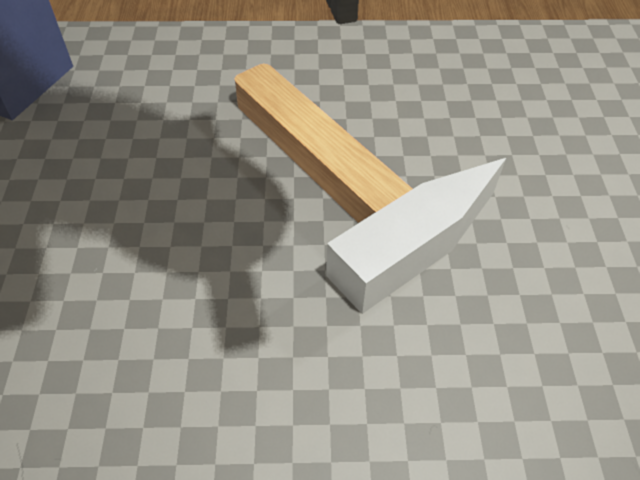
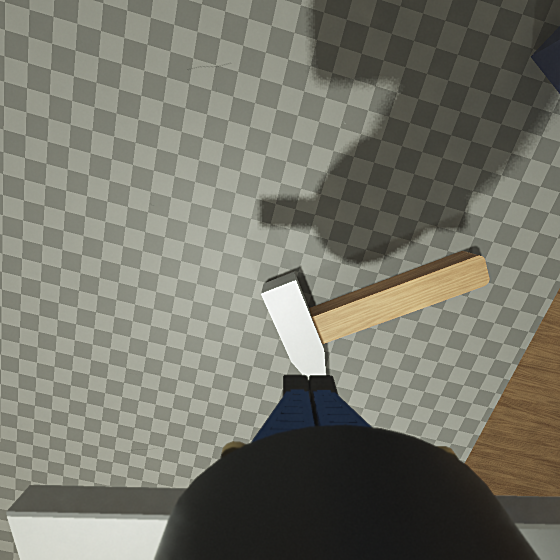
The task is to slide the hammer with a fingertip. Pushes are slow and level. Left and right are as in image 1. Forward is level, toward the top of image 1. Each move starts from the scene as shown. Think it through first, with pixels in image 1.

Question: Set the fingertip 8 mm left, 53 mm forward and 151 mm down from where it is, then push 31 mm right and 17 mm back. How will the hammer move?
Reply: Center of mass: (403, 226)
Path: (315, 189) to (370, 212)
Looking along the push, its line passes 2 mm left of the center of mass.
The fingertip meets that side 67° from head-on, so it slides along it, and the force ends up left of the center of mass.
That turns it clockwise.
Answer: It slides, and turns clockwise by about 15° (seen from above).

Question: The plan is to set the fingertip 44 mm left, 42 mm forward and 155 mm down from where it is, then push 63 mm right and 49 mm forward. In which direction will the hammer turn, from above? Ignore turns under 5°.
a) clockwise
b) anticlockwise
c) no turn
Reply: Center of mass: (403, 226)
Path: (252, 207) to (358, 147)
Looking along the push, its line passes 67 mm left of the center of mass.
Pushing on the left turns it clockwise.
Answer: a
